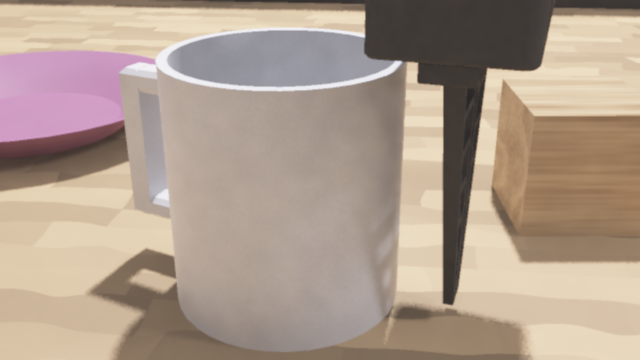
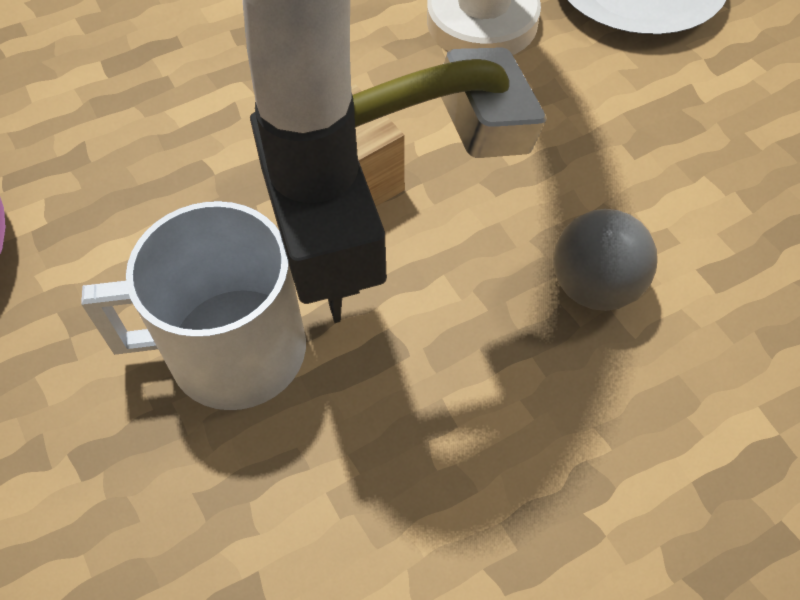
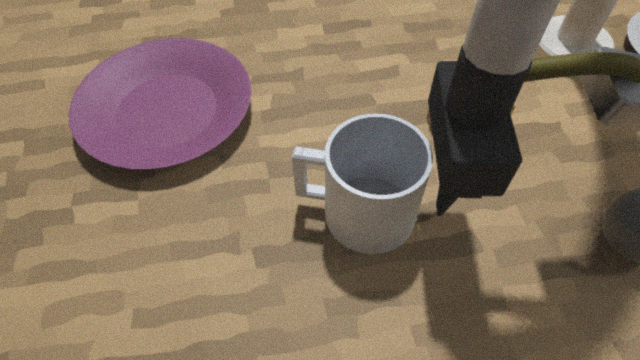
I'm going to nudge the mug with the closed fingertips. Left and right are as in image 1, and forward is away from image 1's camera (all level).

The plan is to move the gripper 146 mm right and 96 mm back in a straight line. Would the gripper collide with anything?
Yes
